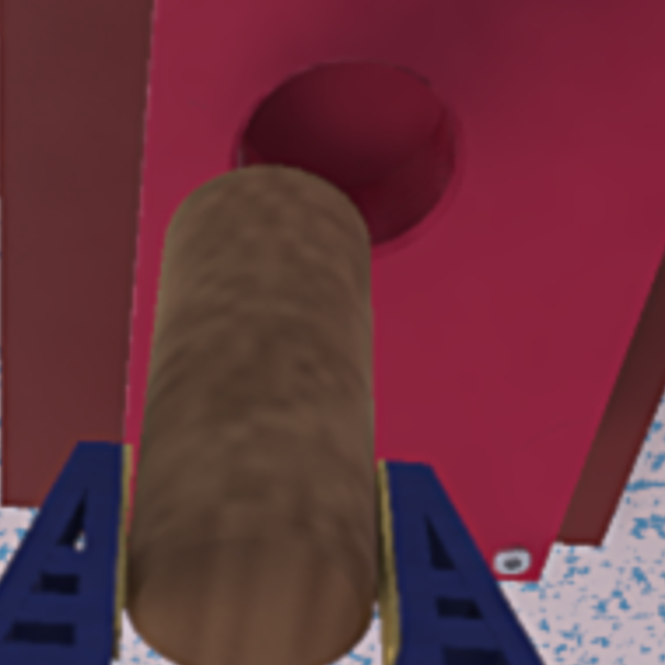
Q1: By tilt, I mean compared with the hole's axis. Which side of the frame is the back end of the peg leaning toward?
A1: Left
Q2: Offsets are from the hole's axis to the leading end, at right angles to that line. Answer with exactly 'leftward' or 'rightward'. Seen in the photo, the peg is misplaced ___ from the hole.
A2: leftward
